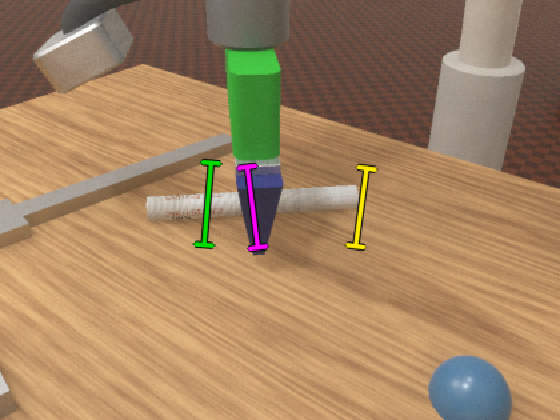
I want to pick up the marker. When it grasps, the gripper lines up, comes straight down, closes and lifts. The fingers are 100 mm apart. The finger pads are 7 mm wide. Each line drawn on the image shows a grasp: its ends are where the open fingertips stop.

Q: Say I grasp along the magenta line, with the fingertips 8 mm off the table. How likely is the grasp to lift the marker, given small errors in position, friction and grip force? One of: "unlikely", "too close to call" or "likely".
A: likely
